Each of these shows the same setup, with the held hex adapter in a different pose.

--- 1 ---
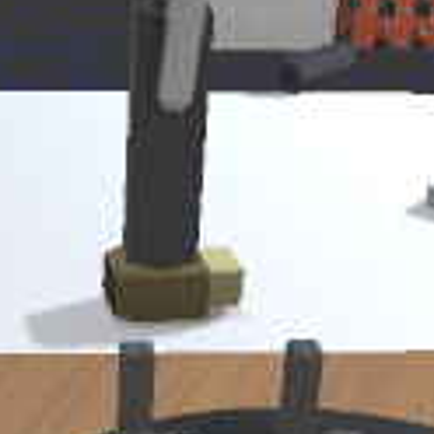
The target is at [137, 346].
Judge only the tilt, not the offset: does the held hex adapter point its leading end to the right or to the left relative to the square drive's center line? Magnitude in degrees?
0°
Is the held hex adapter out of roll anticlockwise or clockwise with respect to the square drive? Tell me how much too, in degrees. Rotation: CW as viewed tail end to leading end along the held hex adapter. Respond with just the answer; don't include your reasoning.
0°
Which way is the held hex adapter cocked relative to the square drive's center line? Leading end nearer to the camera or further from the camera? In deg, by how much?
0°
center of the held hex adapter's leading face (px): [159, 255]
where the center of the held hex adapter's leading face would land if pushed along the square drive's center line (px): [154, 349]

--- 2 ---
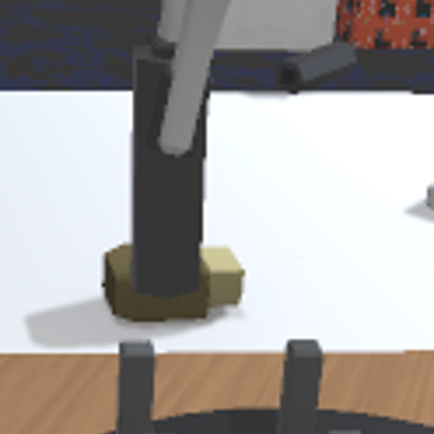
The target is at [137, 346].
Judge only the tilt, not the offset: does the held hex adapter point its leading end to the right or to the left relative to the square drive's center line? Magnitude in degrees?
right, 2°
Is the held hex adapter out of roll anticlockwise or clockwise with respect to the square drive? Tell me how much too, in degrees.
0°
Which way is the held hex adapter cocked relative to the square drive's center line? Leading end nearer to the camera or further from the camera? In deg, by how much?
0°
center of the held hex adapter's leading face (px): [164, 284]
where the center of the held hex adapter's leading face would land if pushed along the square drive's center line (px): [162, 321]

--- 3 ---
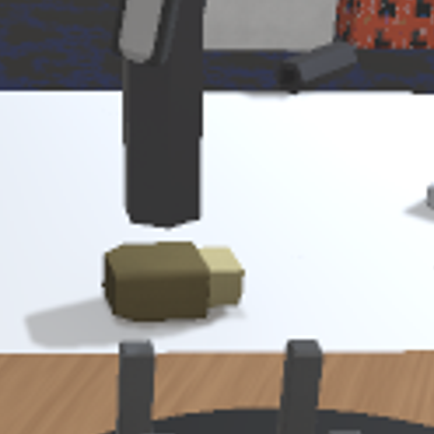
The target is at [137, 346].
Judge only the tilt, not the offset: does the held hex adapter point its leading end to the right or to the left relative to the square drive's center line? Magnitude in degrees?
right, 3°
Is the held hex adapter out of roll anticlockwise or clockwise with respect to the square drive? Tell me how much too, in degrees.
anticlockwise, 2°
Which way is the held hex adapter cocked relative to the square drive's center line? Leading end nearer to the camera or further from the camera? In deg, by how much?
0°
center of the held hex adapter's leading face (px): [162, 214]
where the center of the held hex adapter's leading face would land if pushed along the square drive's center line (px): [155, 346]

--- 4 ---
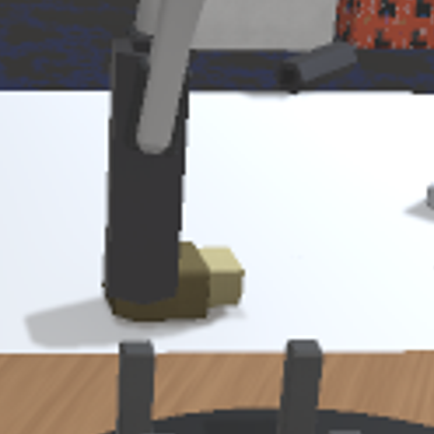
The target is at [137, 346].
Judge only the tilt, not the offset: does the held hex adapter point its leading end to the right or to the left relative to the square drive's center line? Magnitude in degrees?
0°
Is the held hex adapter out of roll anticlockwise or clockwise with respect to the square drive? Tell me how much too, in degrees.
0°
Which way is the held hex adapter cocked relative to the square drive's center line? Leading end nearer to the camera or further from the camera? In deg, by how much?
0°
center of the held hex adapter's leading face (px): [140, 288]
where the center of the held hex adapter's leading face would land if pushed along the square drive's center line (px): [137, 346]

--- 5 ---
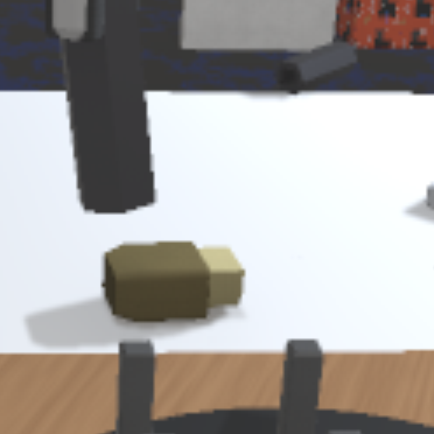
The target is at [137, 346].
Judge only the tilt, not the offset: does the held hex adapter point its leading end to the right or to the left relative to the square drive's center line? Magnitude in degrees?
right, 8°
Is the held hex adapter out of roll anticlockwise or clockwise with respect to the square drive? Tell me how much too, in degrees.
anticlockwise, 4°
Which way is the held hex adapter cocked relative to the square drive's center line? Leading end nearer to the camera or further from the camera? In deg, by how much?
nearer, 6°
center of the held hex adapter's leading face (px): [117, 202]
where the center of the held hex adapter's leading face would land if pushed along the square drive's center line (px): [112, 345]

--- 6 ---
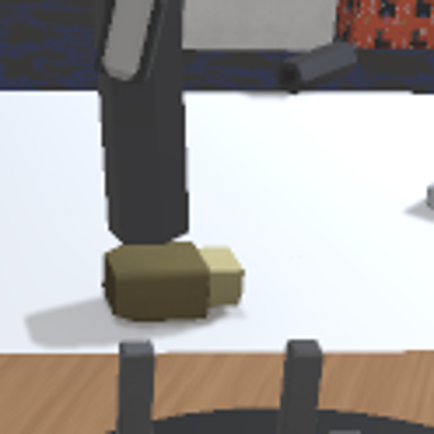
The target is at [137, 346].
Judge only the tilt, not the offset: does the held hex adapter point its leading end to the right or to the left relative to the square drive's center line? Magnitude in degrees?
right, 6°
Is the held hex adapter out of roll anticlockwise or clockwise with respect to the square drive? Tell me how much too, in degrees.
anticlockwise, 13°
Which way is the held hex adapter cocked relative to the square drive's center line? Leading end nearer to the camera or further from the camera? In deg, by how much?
nearer, 1°
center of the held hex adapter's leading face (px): [148, 232]
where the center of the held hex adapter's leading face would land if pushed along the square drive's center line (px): [142, 357]

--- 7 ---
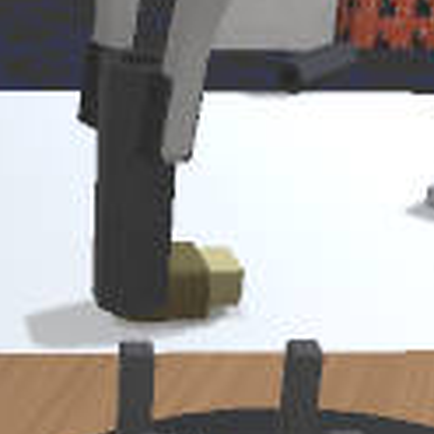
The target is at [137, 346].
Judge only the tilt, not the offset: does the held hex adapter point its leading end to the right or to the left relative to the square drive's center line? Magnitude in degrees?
0°
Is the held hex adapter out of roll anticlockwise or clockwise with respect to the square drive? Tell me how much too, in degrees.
anticlockwise, 6°
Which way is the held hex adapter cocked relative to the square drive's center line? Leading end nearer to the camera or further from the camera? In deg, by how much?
nearer, 1°
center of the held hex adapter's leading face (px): [129, 300]
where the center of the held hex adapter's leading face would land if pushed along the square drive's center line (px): [127, 346]

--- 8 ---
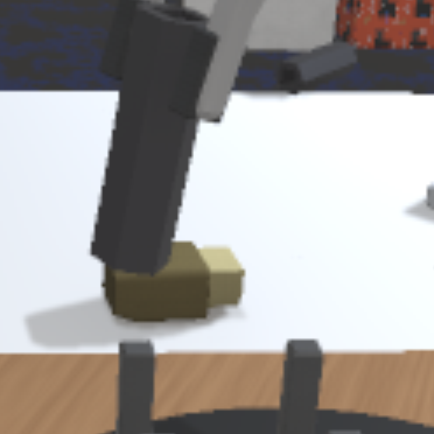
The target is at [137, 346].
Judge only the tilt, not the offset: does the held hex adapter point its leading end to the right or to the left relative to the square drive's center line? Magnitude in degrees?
left, 8°
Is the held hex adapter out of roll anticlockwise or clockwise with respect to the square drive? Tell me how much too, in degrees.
anticlockwise, 32°
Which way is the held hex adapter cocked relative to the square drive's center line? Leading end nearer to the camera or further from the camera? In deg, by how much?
nearer, 2°
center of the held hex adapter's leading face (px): [129, 260]
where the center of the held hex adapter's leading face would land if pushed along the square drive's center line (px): [125, 347]
